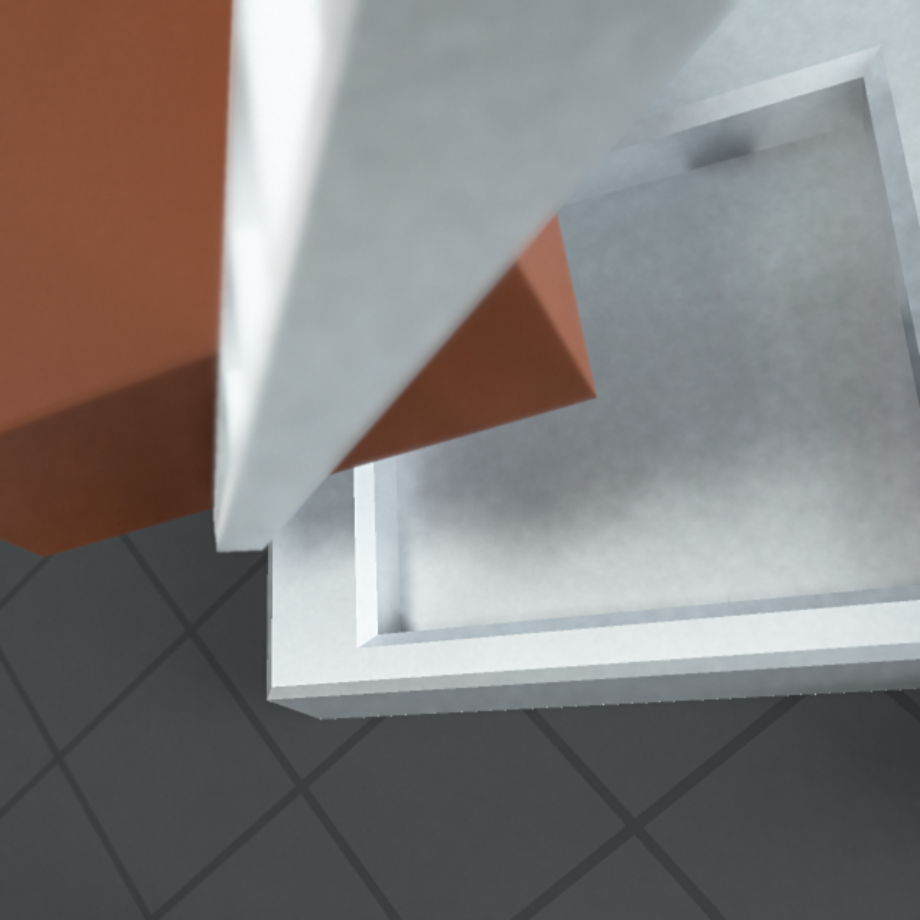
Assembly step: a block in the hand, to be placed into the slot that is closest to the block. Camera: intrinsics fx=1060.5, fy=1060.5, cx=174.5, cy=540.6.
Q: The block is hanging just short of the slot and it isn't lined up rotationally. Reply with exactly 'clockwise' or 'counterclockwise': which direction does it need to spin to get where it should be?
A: clockwise

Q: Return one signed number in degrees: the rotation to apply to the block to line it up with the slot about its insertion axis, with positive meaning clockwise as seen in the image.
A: 6

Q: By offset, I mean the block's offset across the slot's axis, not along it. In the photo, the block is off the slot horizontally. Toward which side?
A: The left side

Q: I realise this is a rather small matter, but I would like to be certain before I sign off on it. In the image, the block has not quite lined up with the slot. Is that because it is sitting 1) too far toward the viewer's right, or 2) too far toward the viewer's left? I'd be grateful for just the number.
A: 2

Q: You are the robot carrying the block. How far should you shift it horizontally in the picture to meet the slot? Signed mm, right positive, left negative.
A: +25 mm

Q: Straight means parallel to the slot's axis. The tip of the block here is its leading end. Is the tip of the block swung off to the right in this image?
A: Yes.

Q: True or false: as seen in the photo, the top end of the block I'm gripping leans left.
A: True

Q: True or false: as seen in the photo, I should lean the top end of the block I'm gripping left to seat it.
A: False
